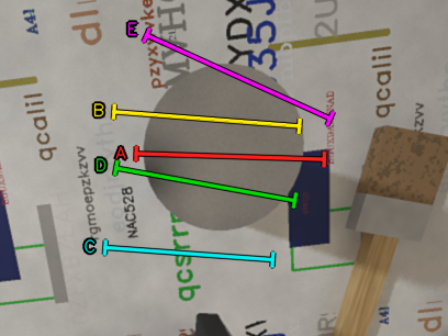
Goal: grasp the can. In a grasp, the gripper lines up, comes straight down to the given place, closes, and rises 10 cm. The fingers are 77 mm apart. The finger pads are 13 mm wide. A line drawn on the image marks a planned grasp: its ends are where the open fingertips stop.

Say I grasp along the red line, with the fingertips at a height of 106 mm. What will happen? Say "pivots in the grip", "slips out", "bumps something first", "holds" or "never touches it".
holds
